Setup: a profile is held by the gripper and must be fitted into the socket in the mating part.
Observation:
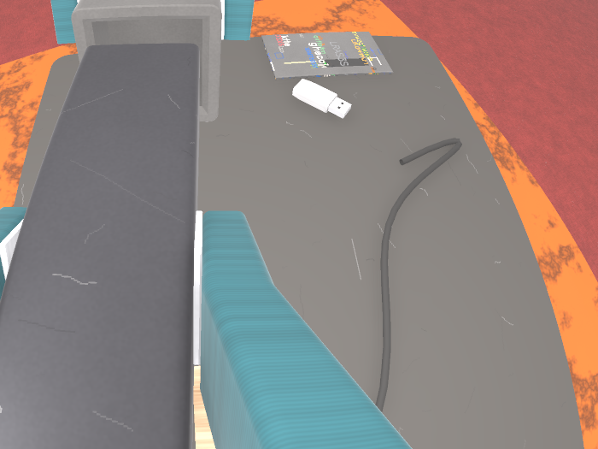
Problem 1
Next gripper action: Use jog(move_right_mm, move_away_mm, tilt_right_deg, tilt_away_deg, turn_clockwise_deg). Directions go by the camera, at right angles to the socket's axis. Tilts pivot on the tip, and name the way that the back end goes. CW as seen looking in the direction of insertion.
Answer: jog(0.0, 0.2, 0, 0, 0)

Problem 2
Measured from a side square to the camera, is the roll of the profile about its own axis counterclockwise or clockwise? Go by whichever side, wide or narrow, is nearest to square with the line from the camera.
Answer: counterclockwise

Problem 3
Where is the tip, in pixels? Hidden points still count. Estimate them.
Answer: [145, 90]

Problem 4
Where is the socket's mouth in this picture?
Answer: [149, 69]

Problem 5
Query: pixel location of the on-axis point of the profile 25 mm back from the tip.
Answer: [133, 154]

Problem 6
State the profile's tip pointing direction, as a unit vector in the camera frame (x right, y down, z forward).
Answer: [0.02, -0.77, 0.64]

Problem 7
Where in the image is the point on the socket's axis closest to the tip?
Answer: [145, 90]

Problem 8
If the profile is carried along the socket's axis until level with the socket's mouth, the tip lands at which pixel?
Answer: [149, 68]

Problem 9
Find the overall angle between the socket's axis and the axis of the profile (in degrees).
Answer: 0
